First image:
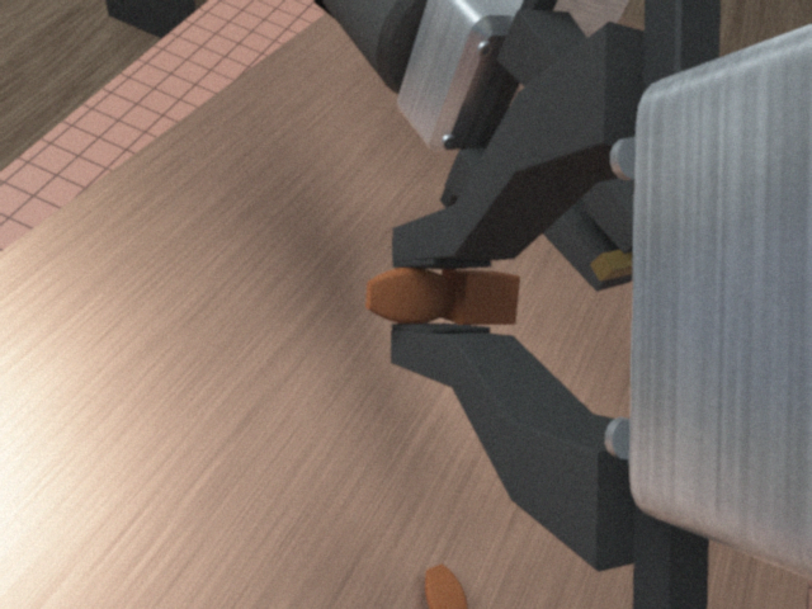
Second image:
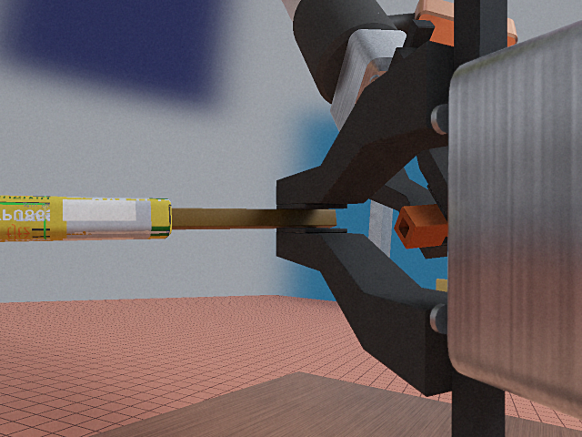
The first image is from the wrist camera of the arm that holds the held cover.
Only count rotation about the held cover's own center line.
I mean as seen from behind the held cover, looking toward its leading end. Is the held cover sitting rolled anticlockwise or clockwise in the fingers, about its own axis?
Clockwise
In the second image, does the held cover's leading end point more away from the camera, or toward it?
Toward
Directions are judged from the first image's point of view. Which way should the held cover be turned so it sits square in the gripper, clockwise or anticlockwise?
Anticlockwise
